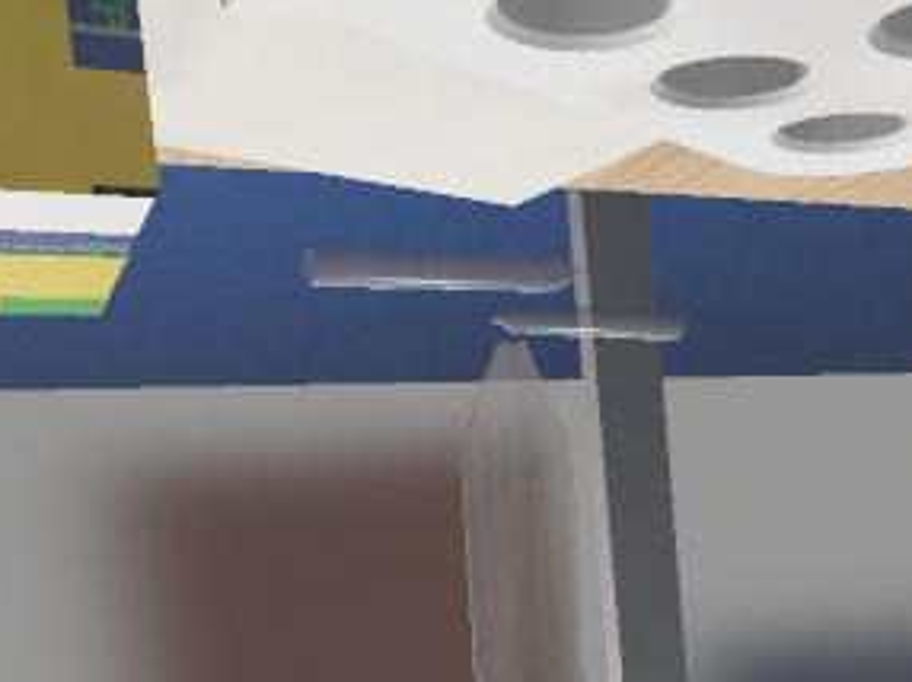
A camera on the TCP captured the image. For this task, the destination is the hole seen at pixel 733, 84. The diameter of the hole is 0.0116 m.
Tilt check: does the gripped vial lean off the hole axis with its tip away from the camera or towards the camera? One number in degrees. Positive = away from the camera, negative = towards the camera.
5

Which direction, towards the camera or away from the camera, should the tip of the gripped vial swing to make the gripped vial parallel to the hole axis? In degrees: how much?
5° towards

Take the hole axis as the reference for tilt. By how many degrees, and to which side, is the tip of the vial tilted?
4° to the left

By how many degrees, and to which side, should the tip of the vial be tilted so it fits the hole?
4° to the right
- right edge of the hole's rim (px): [808, 83]
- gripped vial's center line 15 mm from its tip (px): [521, 533]

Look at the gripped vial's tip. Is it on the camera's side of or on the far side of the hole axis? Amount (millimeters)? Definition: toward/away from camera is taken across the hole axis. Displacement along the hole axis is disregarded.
2.3 mm to the camera's side
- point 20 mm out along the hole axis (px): [727, 349]
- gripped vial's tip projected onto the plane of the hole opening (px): [508, 79]

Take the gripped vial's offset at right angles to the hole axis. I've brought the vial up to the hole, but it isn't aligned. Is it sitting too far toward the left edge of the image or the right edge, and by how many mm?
The left edge, 17.4 mm

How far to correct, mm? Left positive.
-17.4 mm
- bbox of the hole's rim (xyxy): [659, 59, 809, 107]
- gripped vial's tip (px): [510, 344]
